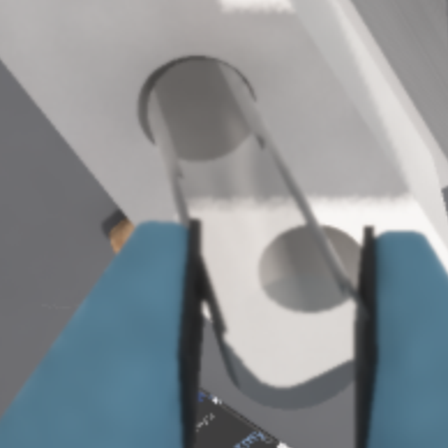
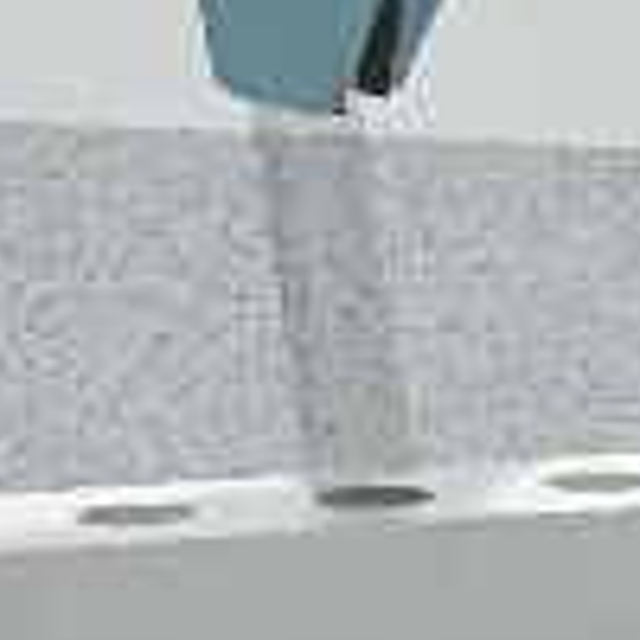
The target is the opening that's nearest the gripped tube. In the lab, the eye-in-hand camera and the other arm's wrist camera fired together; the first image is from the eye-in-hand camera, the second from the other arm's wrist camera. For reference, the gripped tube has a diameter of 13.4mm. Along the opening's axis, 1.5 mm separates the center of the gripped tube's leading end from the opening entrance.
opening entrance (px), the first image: [197, 110]
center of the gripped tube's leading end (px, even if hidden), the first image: [198, 107]
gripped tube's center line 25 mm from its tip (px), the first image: [229, 180]
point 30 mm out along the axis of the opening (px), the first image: [197, 242]
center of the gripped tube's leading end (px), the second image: [364, 485]
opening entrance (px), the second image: [373, 497]
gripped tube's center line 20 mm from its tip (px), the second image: [339, 325]
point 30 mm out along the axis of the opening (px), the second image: [362, 254]
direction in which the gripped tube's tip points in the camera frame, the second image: [0.14, 0.98, 0.17]
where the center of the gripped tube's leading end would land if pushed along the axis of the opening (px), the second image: [364, 496]
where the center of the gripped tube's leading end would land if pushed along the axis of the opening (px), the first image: [198, 101]

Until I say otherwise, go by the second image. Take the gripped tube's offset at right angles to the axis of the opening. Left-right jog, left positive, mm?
-1.1 mm

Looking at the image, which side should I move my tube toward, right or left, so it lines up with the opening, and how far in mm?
Right, 1.1 mm

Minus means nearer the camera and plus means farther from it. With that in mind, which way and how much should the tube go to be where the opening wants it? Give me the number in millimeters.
-0.6 mm

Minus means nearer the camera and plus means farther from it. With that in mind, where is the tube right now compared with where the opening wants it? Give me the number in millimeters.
+0.6 mm

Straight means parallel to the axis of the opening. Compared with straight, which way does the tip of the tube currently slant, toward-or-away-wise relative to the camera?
Toward the camera

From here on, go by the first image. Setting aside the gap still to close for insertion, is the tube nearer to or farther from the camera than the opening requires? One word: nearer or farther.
nearer

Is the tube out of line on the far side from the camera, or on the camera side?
On the camera side, 1.2 mm.
